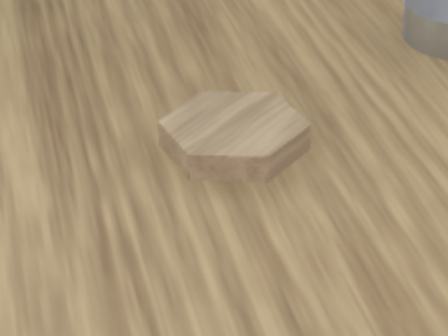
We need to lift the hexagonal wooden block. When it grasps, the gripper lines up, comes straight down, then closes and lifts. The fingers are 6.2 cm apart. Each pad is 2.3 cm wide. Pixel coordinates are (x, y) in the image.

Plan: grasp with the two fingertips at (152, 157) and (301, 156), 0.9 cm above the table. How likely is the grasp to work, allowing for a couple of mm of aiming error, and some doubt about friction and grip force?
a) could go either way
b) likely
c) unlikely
a
